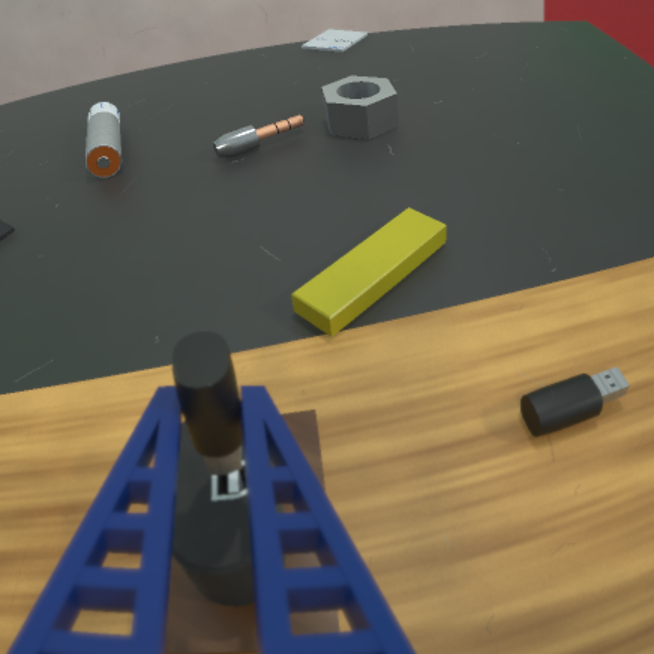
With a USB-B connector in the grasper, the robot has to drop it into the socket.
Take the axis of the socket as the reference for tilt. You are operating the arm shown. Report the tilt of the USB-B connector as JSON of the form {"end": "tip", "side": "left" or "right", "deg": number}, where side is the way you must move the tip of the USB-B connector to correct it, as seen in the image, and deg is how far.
{"end": "tip", "side": "right", "deg": 4}
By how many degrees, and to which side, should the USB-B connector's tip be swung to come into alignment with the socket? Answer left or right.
4 degrees, right
